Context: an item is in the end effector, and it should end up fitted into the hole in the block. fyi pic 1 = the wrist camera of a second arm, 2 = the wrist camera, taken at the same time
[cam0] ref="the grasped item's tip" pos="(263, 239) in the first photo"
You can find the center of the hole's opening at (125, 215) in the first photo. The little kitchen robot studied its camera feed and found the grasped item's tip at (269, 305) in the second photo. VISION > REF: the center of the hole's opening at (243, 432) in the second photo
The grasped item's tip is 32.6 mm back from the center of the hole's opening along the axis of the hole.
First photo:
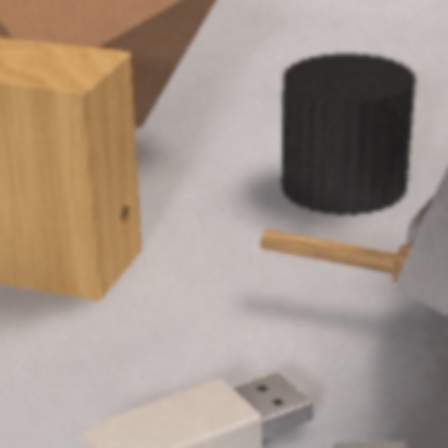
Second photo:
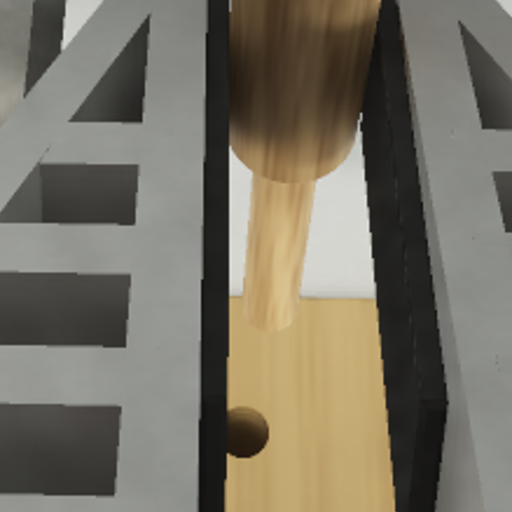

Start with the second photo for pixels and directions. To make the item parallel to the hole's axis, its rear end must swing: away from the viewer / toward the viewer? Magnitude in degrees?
toward, 2°
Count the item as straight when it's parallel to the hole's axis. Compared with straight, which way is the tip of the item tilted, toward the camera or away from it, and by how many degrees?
Toward the camera, 2°
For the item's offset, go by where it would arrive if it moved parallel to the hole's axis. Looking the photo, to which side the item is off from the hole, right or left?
Right
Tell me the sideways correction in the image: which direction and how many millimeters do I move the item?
Left, 1 mm
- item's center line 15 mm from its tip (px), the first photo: (331, 251)
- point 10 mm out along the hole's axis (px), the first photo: (167, 221)
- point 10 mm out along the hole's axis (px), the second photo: (246, 397)
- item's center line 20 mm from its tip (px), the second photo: (282, 190)
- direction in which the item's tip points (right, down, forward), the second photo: [-0.01, 0.58, 0.82]
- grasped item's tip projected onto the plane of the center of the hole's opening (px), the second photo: (255, 432)
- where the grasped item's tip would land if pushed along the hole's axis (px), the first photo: (123, 217)
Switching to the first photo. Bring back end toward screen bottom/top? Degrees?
Toward screen top, 2°
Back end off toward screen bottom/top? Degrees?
Toward screen bottom, 2°
